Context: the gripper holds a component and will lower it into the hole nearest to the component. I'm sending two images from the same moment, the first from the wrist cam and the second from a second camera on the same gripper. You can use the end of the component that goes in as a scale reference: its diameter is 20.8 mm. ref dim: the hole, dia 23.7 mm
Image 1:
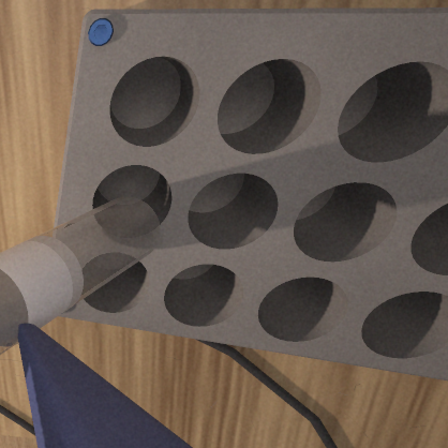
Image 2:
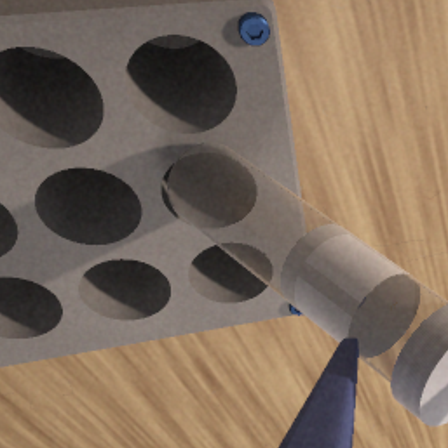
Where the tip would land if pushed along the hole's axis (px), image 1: (128, 224)
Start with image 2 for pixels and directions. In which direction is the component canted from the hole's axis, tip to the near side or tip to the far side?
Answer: Far side
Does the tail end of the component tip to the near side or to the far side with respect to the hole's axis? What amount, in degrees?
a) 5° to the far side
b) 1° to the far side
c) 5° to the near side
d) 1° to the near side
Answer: c
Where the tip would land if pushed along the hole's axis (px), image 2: (201, 169)
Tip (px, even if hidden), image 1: (128, 228)
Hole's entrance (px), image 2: (210, 192)
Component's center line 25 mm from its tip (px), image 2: (265, 227)
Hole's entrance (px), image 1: (131, 202)
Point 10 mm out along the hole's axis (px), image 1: (132, 211)
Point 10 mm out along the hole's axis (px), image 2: (215, 217)
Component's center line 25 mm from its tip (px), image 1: (87, 252)
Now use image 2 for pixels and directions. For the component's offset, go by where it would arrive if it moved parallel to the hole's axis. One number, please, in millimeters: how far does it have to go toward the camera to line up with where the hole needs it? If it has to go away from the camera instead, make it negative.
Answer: -6.9 mm
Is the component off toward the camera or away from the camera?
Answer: toward the camera
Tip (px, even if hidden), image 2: (203, 181)
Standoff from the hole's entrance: 4.6 mm
